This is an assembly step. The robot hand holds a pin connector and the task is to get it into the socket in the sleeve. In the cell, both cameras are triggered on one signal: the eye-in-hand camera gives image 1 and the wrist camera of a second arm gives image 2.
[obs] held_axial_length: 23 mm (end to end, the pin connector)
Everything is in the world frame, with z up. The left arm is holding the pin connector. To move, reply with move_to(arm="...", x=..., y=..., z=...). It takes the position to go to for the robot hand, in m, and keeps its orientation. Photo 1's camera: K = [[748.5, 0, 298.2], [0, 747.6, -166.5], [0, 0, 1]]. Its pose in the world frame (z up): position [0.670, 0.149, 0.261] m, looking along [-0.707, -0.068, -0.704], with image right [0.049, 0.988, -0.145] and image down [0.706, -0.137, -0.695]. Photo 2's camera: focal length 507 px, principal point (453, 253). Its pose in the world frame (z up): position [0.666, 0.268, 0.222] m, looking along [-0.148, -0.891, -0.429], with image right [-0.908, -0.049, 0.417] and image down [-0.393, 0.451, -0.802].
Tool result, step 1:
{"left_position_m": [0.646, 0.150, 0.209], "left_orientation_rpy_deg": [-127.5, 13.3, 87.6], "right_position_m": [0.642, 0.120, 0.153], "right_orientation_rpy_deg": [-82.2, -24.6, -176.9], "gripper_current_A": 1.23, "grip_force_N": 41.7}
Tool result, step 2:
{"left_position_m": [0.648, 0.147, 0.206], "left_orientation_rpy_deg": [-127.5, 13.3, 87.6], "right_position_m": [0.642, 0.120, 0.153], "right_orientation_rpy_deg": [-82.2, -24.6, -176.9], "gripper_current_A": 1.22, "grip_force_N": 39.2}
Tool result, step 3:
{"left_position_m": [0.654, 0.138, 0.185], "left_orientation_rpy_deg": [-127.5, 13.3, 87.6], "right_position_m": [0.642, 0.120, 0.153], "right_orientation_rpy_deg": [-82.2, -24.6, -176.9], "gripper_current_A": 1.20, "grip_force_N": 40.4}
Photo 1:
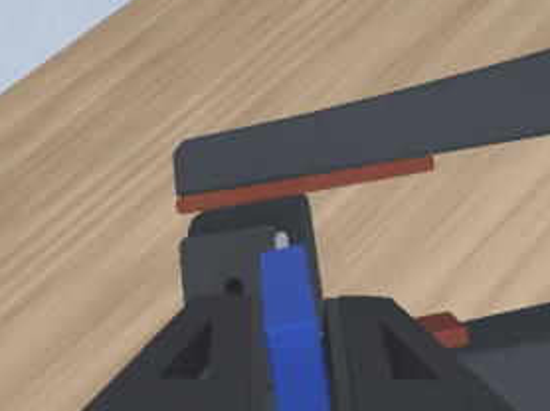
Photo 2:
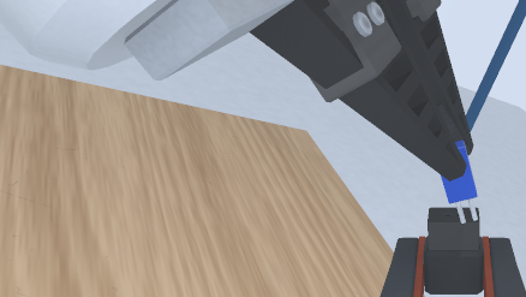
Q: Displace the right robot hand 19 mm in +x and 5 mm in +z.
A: move_to(arm="right", x=0.661, y=0.120, z=0.158)
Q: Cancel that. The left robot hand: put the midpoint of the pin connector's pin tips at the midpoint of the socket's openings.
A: move_to(arm="left", x=0.658, y=0.132, z=0.182)
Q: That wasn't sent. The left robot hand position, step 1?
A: [0.646, 0.150, 0.209]
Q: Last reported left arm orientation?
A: [-127.5, 13.3, 87.6]
